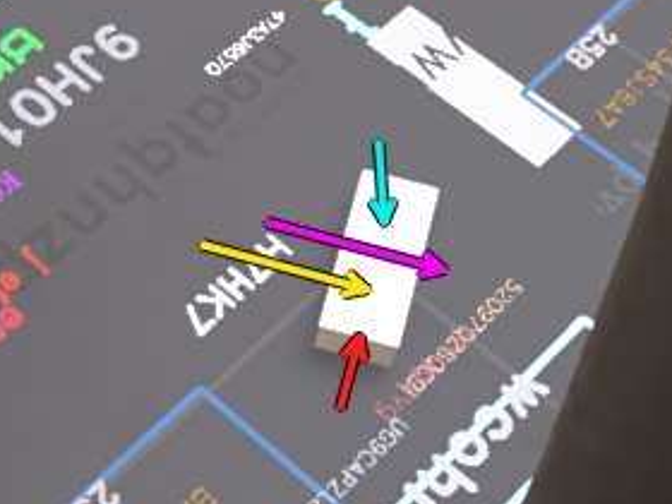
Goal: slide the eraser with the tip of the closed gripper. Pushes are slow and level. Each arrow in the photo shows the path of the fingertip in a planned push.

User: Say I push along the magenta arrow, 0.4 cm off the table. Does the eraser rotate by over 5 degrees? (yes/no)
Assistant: yes
